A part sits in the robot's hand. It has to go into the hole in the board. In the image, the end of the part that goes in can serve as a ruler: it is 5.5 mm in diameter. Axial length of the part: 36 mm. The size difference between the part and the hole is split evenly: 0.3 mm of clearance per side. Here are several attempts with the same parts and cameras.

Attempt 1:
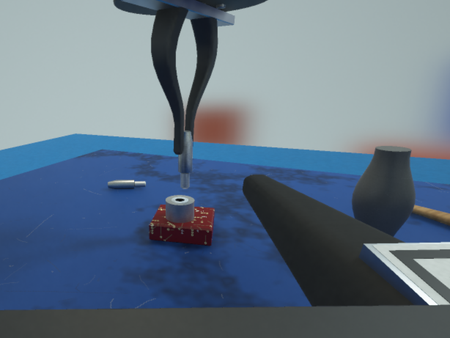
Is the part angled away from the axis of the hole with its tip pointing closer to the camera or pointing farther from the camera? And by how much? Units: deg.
0°
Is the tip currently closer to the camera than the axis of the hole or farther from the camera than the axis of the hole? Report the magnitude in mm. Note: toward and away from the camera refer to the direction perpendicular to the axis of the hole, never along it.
1 mm farther

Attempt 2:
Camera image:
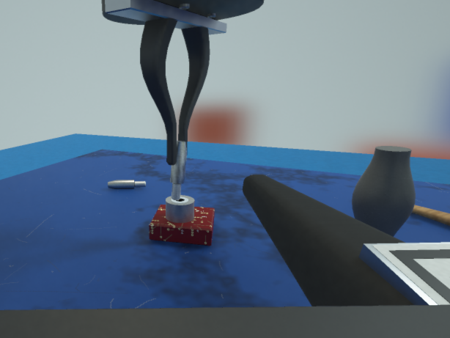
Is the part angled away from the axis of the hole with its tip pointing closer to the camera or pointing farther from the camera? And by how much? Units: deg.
5° closer
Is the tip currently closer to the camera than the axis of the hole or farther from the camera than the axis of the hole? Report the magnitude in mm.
7 mm closer

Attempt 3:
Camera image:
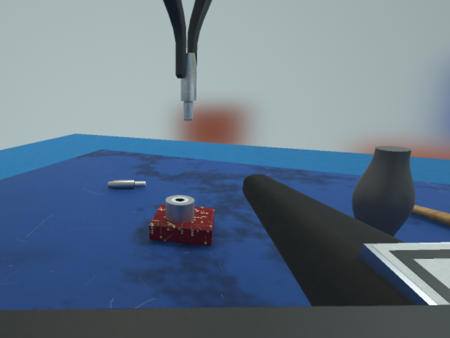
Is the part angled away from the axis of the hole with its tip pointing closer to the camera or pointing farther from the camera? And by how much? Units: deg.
0°
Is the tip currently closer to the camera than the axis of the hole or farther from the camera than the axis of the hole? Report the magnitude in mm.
4 mm closer

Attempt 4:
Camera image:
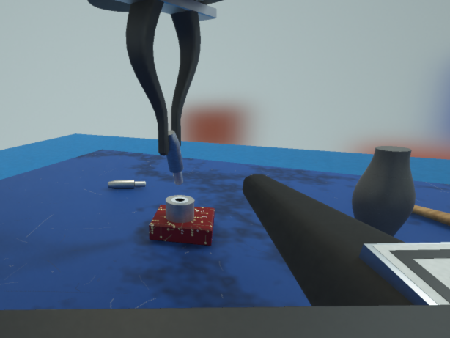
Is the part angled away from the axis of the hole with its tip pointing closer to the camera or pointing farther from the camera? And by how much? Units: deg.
19° farther
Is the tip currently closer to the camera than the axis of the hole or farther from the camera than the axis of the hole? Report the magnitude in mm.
1 mm closer

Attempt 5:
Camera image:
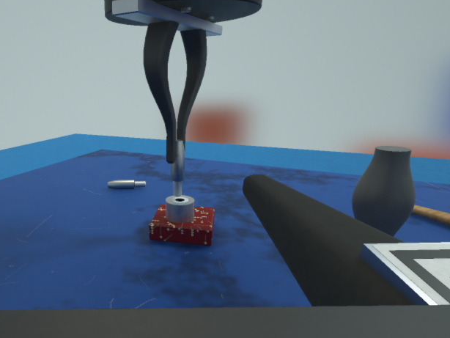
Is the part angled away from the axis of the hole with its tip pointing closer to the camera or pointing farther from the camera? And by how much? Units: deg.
0°
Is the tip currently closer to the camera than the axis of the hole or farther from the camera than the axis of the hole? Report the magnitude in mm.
1 mm farther

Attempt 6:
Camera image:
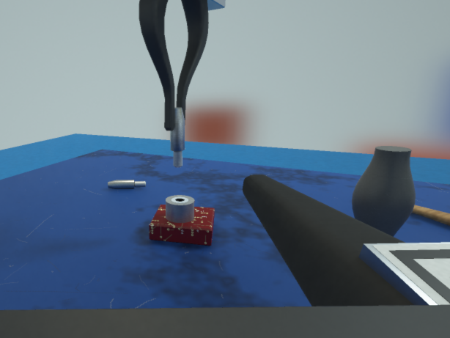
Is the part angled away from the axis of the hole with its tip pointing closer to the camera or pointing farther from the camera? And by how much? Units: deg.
3° farther
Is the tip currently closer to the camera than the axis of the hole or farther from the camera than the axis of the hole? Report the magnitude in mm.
1 mm farther
